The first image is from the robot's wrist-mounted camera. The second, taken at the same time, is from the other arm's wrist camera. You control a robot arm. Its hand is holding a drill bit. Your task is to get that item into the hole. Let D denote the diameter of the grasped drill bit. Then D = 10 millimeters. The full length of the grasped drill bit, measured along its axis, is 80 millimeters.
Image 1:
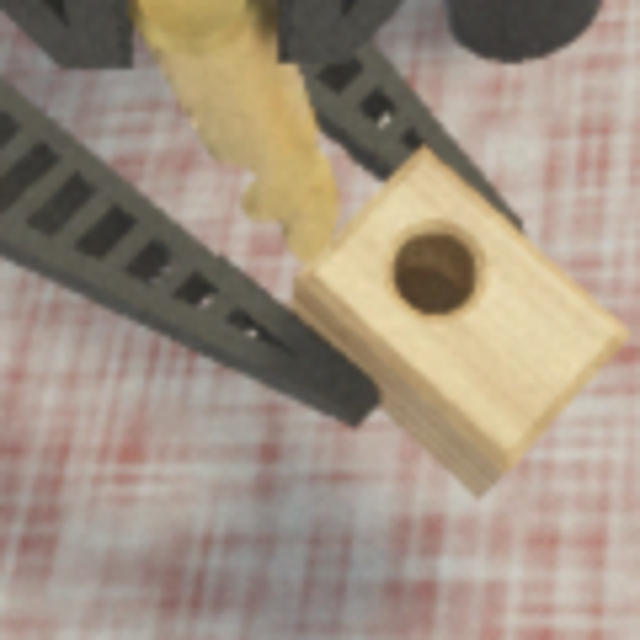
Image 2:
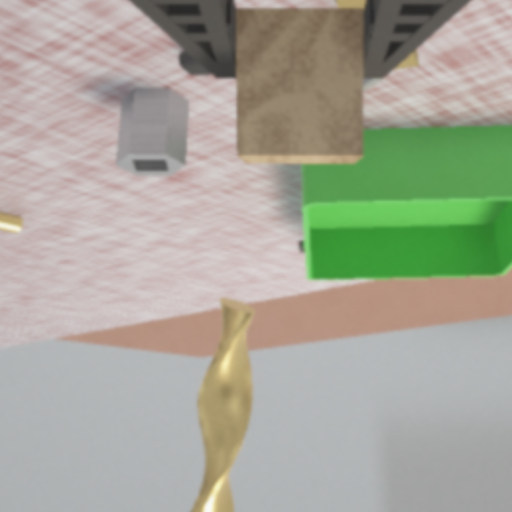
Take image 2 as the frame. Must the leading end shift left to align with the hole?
No
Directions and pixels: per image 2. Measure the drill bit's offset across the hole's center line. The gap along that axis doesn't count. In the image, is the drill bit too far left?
Yes
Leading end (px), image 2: [236, 304]
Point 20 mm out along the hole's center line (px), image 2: [302, 258]
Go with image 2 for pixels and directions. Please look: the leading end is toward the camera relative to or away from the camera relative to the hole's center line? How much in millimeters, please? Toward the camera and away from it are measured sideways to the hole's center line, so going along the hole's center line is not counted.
12 mm toward
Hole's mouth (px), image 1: [435, 270]
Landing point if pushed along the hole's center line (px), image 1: [292, 271]
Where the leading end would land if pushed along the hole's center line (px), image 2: [236, 165]
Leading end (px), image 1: [300, 219]
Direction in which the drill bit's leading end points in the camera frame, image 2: [0.12, -0.99, 0.05]
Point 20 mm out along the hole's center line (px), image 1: [453, 230]
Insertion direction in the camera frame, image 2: [0.00, -1.00, -0.01]
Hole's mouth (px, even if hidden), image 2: [302, 156]
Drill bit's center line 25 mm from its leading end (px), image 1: [276, 165]
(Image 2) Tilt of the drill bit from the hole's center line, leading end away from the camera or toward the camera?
Away
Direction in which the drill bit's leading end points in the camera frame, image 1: [0.10, 0.27, 0.96]
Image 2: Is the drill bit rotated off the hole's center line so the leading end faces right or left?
Right
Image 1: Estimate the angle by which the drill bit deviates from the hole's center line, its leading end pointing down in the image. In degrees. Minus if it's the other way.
-2
